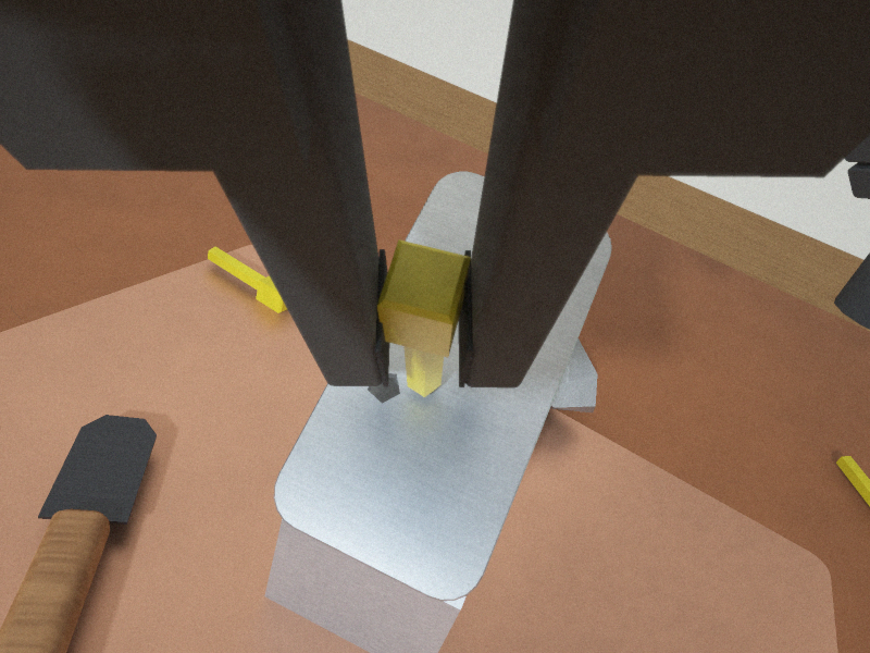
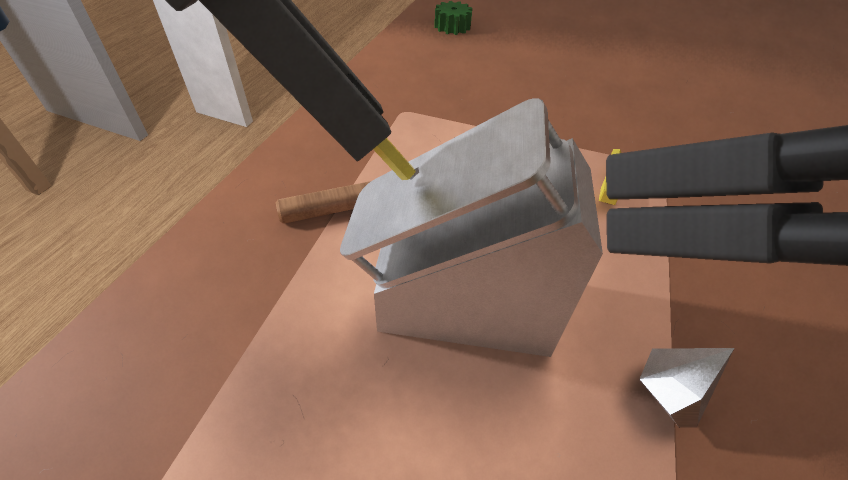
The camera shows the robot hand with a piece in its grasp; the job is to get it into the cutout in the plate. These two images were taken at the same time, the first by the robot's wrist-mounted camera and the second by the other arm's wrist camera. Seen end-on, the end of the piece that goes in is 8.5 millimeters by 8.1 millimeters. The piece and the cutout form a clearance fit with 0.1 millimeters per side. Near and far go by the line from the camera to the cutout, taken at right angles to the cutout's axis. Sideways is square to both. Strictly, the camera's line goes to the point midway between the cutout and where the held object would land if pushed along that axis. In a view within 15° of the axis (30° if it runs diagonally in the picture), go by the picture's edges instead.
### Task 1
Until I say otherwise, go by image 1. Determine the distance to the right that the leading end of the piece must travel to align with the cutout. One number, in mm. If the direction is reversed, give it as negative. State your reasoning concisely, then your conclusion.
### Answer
Tip at (423, 380), cutout at (384, 386)
Gap along the axis ≈ 5.9 mm
Pushed straight in, it lands at (423, 386)
Its miss has a component of 39.0 px to the right
Scale that way ≈ 3.81 px/mm
Offset = 39.0 / 3.81 = 10.2 mm
Answer: -10.2
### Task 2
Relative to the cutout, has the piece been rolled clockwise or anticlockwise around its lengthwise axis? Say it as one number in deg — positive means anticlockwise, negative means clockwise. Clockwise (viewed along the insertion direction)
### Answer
10
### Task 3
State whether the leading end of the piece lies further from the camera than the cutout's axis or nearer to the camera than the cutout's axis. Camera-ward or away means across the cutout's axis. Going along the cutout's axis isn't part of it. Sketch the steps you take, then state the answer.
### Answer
Image 1: tip at (423, 380), cutout at (384, 386)
Image 2: tip at (409, 174), cutout at (412, 173)
Let g be the gap along the axis, d the offset away from image 1's camera, and s the offset to the right in image 1
s ≈ 10.2 mm
In image 1 it looks -0.8 mm out along the axis: 0.27 g + 0.96 d - 0.11 s = -0.8
In image 2 it looks 0.9 mm out along the axis: 0.9 g - 0.01 d - 0.43 s = 0.9
Solving: g = 5.9 mm, d = -1.3 mm
Answer: Nearer
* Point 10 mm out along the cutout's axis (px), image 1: (382, 375)
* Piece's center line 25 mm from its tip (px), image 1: (424, 348)
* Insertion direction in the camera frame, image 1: [-0.01, 0.36, 0.93]
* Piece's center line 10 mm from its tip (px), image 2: (396, 160)
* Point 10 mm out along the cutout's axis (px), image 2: (400, 160)
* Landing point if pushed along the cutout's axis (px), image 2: (416, 182)
